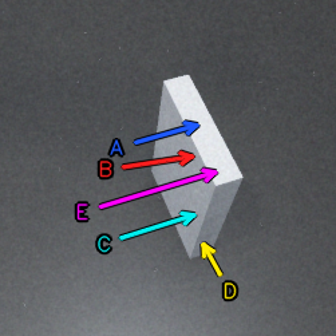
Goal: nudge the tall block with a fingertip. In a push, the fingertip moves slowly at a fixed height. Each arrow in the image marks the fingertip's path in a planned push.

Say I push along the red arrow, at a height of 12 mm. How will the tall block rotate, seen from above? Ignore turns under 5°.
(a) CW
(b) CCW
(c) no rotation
a
